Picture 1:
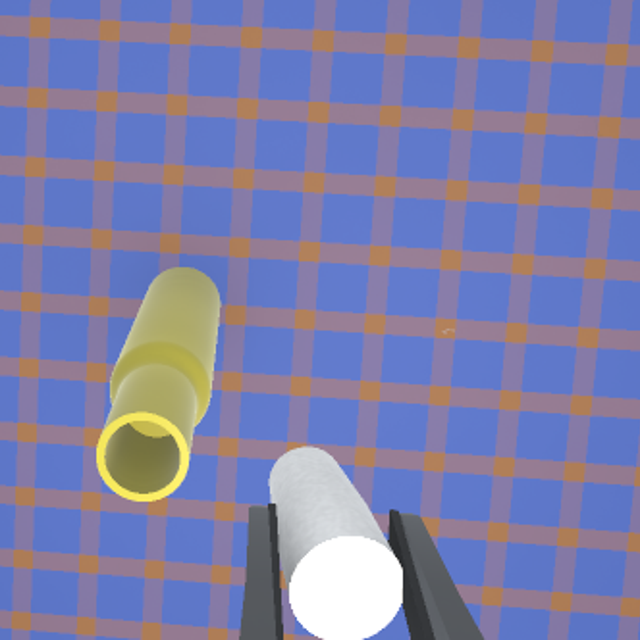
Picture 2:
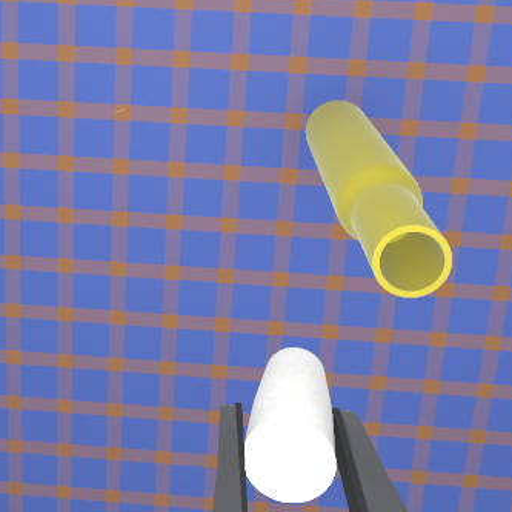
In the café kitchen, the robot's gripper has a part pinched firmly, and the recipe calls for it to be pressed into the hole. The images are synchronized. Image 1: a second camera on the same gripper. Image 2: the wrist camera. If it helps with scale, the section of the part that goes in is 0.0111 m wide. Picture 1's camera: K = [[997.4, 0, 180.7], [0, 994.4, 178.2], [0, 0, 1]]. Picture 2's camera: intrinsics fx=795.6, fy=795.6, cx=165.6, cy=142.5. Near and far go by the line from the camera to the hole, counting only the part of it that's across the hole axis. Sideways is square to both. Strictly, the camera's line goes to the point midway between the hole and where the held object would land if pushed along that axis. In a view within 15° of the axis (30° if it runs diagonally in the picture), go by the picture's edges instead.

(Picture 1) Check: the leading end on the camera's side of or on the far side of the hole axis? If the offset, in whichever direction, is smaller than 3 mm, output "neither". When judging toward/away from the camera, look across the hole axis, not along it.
camera's side
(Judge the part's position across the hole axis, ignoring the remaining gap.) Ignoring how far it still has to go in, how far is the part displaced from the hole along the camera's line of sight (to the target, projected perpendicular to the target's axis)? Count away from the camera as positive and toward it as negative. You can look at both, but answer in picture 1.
-9.6 mm
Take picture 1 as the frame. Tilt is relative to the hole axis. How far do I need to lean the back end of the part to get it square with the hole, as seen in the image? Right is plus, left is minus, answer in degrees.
-8°
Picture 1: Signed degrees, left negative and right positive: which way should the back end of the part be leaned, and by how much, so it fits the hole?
-8°
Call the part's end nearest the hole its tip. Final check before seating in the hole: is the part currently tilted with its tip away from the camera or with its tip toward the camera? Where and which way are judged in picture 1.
It is tilted with its tip 3° toward the camera.
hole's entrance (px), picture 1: [142, 457]
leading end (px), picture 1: [305, 480]
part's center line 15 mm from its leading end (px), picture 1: [330, 547]
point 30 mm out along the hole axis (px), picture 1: [116, 555]
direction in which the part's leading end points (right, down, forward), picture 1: [-0.06, -0.18, 0.98]
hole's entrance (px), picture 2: [412, 261]
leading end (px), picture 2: [295, 374]
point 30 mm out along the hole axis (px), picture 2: [460, 346]
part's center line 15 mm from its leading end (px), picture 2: [291, 427]
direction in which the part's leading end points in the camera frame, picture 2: [0.19, -0.19, 0.96]
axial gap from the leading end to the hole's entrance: 25.3 mm
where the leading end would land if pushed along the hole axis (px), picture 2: [282, 300]
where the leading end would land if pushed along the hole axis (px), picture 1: [295, 409]
